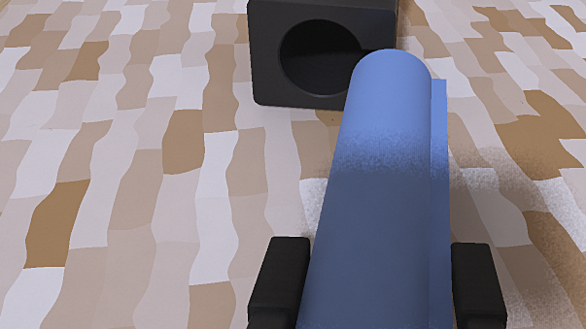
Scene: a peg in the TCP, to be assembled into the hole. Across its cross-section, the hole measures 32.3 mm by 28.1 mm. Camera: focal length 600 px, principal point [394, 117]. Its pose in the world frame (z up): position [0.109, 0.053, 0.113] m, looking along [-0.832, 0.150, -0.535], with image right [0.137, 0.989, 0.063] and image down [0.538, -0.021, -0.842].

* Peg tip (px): [391, 84]
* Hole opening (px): [321, 59]
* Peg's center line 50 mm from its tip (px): [379, 191]
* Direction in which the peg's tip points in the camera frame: [0.06, -0.57, 0.82]
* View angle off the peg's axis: 32.0 degrees
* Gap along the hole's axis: 13 mm
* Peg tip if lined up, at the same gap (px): [316, 78]
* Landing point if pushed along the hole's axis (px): [392, 66]

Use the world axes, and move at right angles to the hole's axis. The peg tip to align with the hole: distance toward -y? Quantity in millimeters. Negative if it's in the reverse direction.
24

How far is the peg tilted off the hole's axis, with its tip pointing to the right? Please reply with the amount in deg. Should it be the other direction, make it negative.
1.1

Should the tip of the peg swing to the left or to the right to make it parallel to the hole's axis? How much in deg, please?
Left, 1.1 degrees

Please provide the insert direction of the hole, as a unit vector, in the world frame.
[-0.99, 0.17, 0.00]

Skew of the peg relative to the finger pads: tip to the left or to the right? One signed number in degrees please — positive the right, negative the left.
2.8

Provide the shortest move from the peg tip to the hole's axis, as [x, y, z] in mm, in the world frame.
[-4.0, -23.5, 0.6]

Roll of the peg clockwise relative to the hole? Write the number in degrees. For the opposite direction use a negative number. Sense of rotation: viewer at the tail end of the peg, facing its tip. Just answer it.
-1.3

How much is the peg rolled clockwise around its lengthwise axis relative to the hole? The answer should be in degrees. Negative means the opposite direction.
-1.3

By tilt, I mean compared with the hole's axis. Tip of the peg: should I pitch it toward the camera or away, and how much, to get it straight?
Away, 2.9°

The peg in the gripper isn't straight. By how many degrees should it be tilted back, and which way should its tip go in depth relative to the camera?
2.9°, tip away from the camera
